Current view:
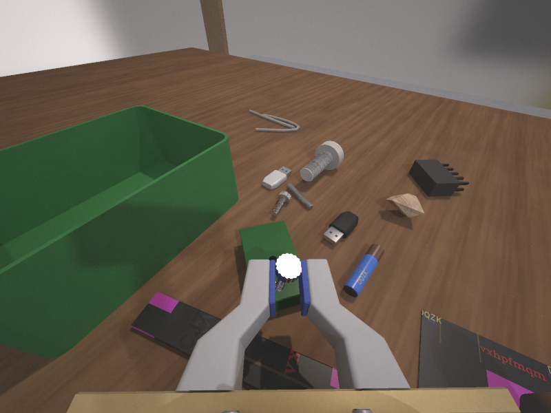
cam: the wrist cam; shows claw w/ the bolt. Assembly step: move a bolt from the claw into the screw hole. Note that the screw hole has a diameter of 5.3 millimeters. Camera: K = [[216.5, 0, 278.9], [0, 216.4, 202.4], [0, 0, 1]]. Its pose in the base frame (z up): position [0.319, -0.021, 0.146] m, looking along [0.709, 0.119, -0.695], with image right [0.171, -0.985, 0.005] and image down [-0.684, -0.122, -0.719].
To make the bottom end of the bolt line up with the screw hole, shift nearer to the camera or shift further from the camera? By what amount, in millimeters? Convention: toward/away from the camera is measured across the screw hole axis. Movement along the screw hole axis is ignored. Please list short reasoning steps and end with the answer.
Tip at (278, 287), screw hole at (272, 259)
Gap along the axis ≈ 18.1 mm
Pushed straight in, it lands at (278, 301)
Its miss has a component of 41.9 px nearer to the camera
Scale that way ≈ 1.49 px/mm
Offset = 41.9 / 1.49 = 28.1 mm
So: 28.1 mm further

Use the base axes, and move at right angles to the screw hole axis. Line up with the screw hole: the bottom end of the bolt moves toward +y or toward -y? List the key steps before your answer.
Move to the right ≈ -3.3 mm, along [0.20, -0.98, 0.00]
Move further from the camera ≈ 28.1 mm, along [0.98, 0.20, 0.00]
y: -3.3 × -0.98 + 28.1 × 0.2 = 8.9 mm
So: +y

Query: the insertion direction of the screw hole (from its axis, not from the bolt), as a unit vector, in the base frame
[0.00, 0.00, -1.00]

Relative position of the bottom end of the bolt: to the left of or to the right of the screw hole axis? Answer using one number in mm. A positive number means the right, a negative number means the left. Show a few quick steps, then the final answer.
Tip at (278, 287), screw hole at (272, 259)
Gap along the axis ≈ 18.1 mm
Pushed straight in, it lands at (278, 301)
Its miss has a component of 5.2 px to the right
Scale that way ≈ 1.58 px/mm
Offset = 5.2 / 1.58 = 3.3 mm
So: 3.3

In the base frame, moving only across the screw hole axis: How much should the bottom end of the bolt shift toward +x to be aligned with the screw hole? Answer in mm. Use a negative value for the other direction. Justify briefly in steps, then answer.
Move to the right ≈ -3.3 mm, along [0.20, -0.98, 0.00]
Move further from the camera ≈ 28.1 mm, along [0.98, 0.20, 0.00]
x: -3.3 × 0.2 + 28.1 × 0.98 = 26.9 mm
So: 26.9

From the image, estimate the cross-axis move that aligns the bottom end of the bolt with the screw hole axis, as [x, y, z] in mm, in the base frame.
[26.9, 8.8, 0.0]

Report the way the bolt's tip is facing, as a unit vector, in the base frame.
[0.03, 0.19, -0.98]

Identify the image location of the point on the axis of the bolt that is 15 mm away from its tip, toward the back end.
(284, 275)

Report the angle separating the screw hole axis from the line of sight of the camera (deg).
31

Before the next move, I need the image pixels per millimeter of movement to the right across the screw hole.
1.5

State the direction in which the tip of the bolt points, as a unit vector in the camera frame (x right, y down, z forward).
[-0.18, 0.66, 0.73]
